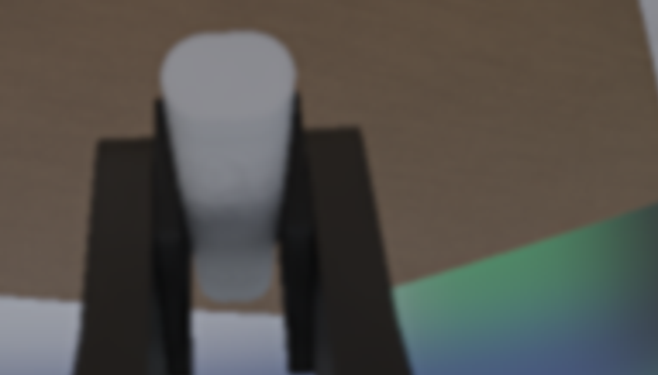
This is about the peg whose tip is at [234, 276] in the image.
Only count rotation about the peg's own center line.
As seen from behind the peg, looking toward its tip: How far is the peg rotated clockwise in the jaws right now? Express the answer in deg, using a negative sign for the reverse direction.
0
